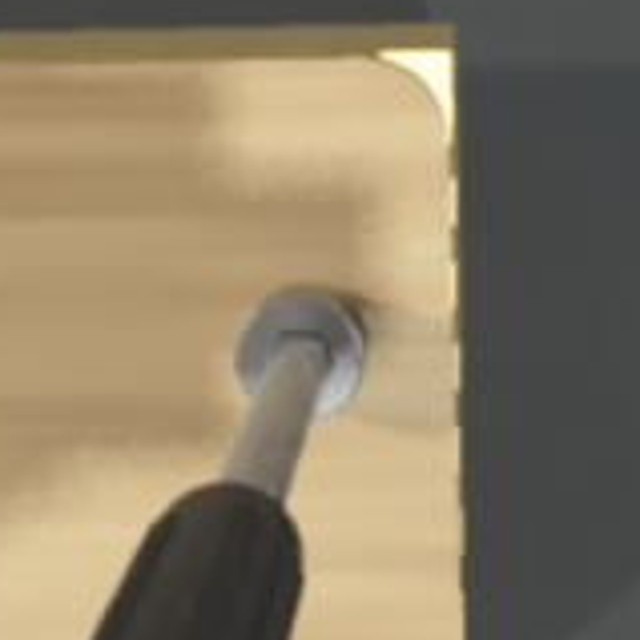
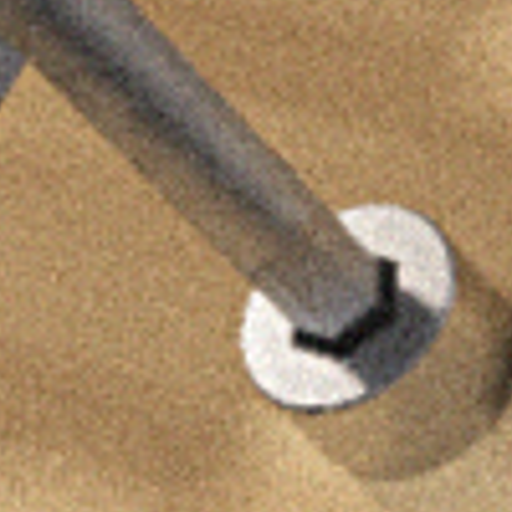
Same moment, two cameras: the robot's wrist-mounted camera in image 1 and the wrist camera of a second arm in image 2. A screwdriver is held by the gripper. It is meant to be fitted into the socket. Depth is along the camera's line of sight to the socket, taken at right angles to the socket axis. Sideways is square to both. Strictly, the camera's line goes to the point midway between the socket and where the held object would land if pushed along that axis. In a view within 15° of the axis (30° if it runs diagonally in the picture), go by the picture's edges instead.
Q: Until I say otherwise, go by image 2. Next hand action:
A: It's lined up and straight, so push it straight in.
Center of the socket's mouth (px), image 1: x=299, y=361
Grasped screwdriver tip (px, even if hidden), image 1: x=300, y=363
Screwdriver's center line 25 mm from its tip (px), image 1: x=279, y=417
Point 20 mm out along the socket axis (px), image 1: x=283, y=403
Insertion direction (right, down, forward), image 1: [-0.02, -0.16, 0.99]
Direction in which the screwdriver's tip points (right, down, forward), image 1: [-0.02, -0.15, 0.99]
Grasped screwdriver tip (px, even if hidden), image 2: x=337, y=295
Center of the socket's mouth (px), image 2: x=344, y=304
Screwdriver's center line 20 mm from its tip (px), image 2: x=182, y=136
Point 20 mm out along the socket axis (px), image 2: x=189, y=147
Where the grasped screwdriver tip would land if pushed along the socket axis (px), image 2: x=346, y=304
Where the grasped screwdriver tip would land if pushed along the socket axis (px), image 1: x=301, y=361
